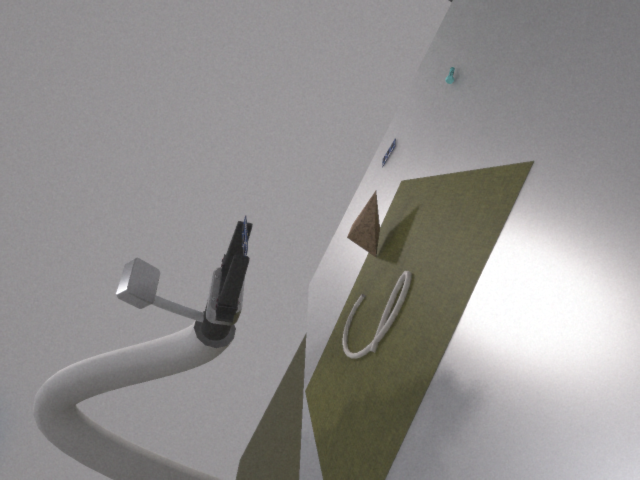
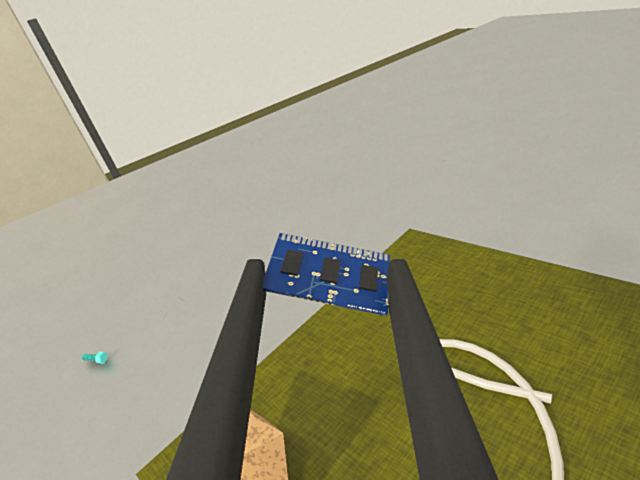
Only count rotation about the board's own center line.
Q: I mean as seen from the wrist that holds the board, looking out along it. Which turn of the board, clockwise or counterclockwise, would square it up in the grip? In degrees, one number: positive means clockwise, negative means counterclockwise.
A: -7.8

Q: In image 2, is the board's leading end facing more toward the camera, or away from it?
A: Away

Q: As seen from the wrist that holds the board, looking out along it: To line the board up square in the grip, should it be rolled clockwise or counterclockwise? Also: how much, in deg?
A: 7.8 degrees counterclockwise
